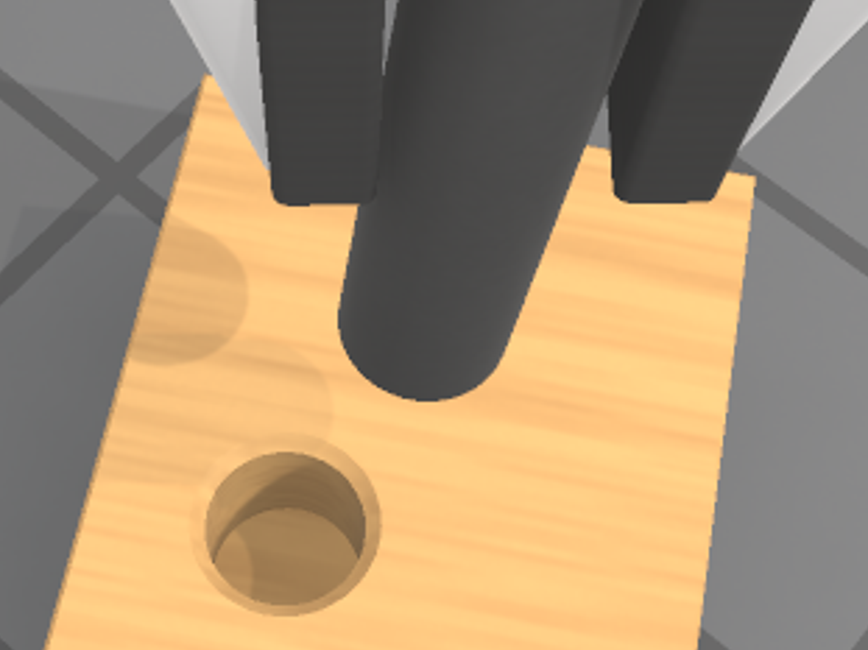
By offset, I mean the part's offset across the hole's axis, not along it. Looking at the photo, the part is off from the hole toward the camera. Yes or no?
No

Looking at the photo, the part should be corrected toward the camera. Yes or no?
Yes

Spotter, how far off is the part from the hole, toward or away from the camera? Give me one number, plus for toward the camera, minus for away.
-9.3 mm

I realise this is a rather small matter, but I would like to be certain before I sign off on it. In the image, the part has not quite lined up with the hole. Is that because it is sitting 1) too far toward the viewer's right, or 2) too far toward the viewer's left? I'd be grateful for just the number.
1

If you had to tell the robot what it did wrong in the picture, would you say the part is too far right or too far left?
I'd say it's too far right.

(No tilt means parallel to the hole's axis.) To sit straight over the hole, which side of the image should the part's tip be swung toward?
Right

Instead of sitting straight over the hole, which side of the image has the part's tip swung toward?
Left

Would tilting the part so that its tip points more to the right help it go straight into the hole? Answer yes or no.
yes
